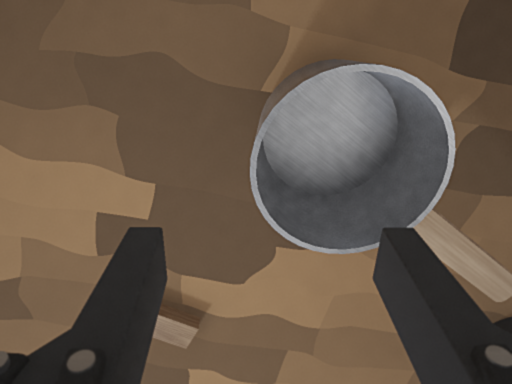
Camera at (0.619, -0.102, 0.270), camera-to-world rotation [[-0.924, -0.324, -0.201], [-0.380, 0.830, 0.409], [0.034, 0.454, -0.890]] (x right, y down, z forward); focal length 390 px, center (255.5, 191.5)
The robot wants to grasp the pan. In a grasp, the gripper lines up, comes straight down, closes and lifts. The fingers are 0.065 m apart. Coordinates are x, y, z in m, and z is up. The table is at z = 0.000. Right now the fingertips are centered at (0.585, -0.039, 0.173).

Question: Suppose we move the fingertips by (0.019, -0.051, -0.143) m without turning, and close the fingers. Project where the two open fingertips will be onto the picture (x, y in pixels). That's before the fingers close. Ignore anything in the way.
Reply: (201, 25) and (315, 28)

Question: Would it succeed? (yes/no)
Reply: no

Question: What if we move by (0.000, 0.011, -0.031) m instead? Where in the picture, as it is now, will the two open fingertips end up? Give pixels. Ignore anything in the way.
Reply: (170, 229) and (338, 229)
